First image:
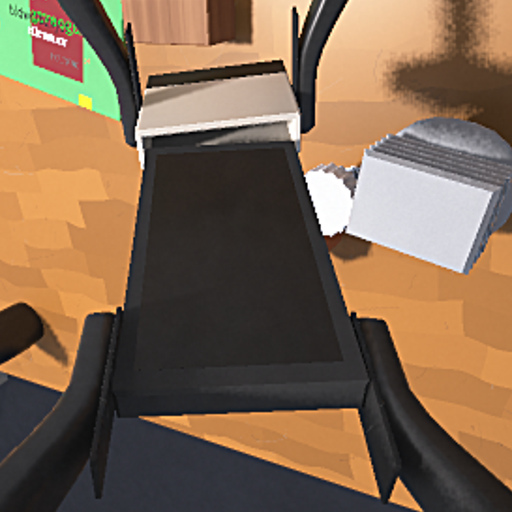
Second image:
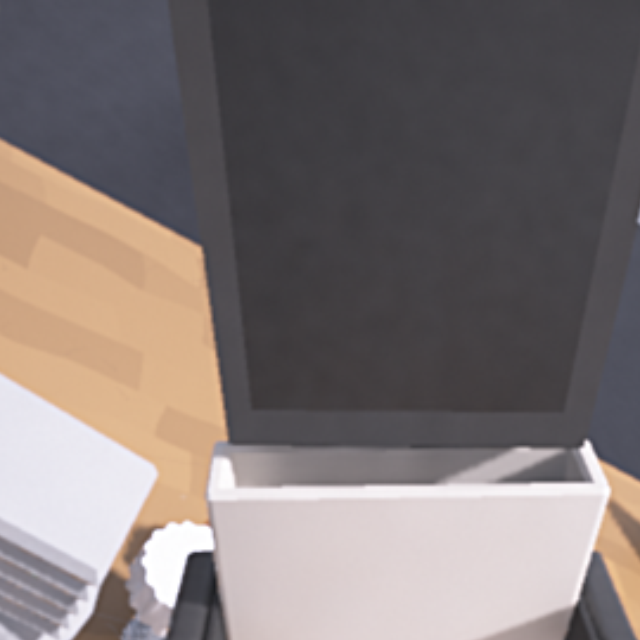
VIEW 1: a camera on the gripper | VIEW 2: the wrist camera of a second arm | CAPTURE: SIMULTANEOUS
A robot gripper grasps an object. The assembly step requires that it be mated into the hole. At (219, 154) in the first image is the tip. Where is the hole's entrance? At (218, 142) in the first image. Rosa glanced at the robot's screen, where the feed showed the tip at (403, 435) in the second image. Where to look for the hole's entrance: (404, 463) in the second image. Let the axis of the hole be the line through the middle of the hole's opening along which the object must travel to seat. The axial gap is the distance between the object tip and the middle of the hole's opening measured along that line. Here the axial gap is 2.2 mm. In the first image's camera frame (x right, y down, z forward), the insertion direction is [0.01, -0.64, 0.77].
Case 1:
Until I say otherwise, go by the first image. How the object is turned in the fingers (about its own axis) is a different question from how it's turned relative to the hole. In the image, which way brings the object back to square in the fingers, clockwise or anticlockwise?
clockwise
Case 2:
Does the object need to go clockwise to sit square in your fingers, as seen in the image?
Yes
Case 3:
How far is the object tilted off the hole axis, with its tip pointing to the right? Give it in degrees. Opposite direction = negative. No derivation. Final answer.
-1
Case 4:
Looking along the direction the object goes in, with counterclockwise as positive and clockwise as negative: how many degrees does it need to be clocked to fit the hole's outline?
4°
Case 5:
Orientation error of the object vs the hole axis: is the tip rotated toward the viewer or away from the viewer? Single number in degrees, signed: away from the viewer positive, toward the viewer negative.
-1
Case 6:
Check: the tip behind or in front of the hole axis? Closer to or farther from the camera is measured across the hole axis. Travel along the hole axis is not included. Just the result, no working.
behind
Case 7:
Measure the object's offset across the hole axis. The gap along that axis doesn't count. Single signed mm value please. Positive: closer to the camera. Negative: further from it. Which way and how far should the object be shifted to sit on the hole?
2.4
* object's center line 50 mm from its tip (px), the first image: (228, 255)
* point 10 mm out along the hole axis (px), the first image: (219, 157)
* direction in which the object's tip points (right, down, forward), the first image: [-0.01, -0.64, 0.76]
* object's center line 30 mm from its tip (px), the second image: (418, 141)
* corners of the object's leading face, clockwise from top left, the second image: (241, 422), (568, 425), (576, 449), (235, 445)
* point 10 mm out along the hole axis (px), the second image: (410, 385)
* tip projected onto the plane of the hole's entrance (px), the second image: (402, 451)
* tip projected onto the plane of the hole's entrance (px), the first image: (219, 150)
